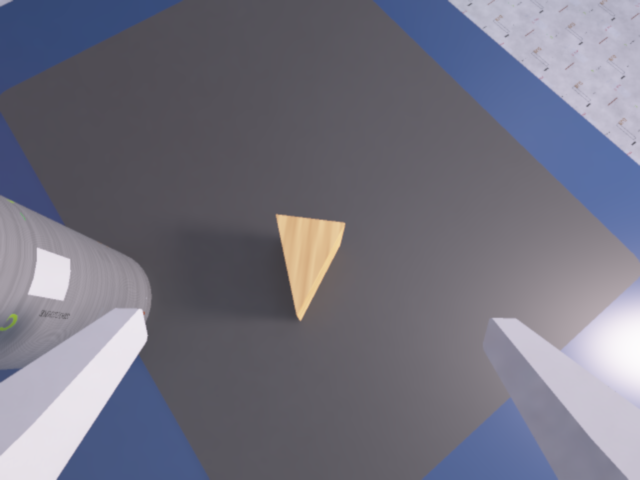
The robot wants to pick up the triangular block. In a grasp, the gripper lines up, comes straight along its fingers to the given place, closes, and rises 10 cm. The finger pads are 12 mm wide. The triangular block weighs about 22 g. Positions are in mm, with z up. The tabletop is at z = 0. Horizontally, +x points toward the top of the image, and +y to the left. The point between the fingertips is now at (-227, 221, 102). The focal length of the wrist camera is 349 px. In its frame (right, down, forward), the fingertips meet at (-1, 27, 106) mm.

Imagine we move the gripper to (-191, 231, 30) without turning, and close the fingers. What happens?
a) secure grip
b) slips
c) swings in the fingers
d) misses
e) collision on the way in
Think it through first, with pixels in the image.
Open fingertips: (198, 261) and (394, 266)
Their height above the table: 30 mm
Way in: clear.
The fingers overlap it by 19 mm from their tips.
Width at the pads: 22 mm
Once gripped, the pads press on it about 20° from head-on.
Weight: about 22 g
Center of mass: (307, 258)
The pads can hold that.
Answer: a
